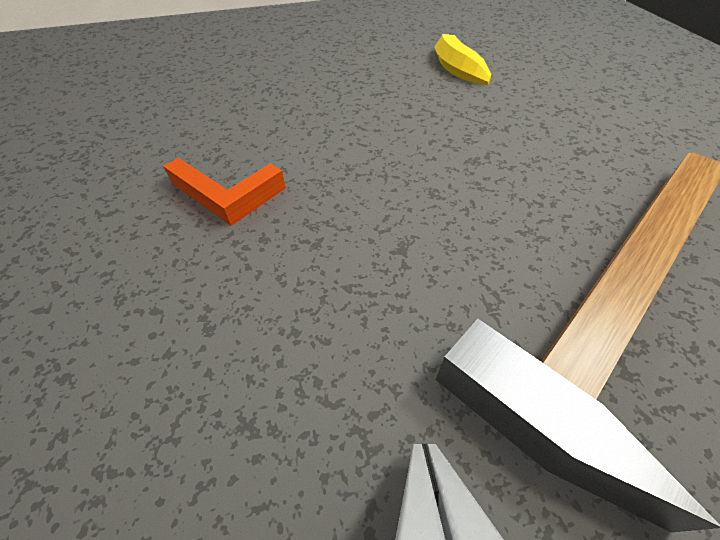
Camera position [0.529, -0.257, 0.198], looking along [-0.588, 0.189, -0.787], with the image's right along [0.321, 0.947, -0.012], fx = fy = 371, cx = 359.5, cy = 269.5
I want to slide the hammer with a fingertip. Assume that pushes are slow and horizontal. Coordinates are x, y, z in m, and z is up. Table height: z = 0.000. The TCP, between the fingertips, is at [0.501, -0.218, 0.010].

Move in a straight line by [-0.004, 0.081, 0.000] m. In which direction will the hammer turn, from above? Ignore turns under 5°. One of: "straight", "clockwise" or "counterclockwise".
straight

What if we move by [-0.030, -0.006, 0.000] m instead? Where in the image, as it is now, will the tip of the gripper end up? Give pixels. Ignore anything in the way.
[387, 397]

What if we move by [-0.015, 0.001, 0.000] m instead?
[413, 422]
